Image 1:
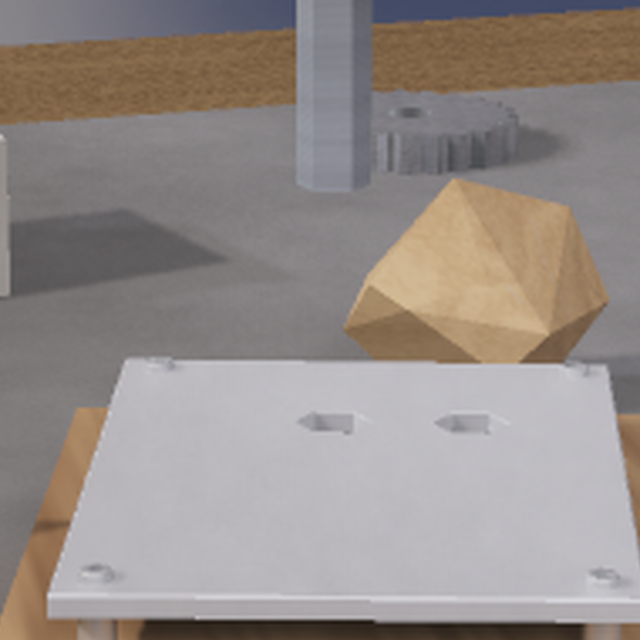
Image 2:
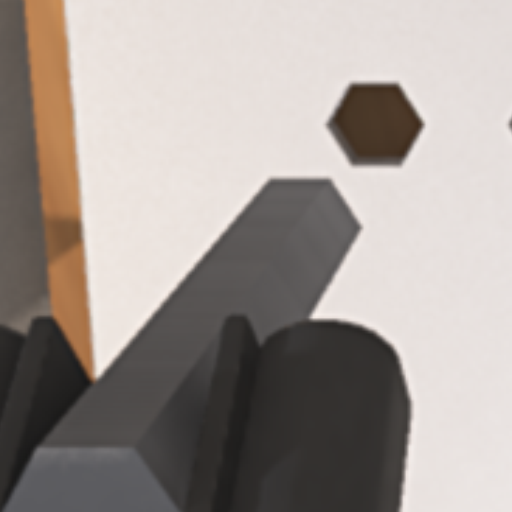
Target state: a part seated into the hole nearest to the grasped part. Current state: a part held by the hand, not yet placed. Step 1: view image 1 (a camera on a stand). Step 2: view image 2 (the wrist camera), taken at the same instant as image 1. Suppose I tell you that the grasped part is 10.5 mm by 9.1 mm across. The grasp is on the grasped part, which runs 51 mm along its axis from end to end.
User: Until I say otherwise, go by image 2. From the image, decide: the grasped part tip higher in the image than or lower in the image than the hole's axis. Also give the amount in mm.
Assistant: 0.0 mm
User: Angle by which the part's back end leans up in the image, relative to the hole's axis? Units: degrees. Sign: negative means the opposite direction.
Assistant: 0
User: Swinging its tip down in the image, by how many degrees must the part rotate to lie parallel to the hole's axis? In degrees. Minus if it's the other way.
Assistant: 0
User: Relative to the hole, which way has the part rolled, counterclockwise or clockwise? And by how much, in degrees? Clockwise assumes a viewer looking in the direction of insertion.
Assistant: 0 deg
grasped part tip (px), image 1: x=333, y=184
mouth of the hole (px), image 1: x=333, y=421
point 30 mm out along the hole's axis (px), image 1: x=333, y=219
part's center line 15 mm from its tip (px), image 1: x=333, y=79
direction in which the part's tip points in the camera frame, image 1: [-0.02, 0.95, 0.31]
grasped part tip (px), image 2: x=302, y=227
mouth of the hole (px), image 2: x=375, y=124
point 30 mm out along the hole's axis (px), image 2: x=315, y=209
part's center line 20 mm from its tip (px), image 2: x=242, y=312
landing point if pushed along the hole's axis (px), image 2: x=375, y=125
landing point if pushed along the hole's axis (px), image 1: x=333, y=421
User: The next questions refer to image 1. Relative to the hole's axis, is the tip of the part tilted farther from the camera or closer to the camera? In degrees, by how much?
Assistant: 0 deg
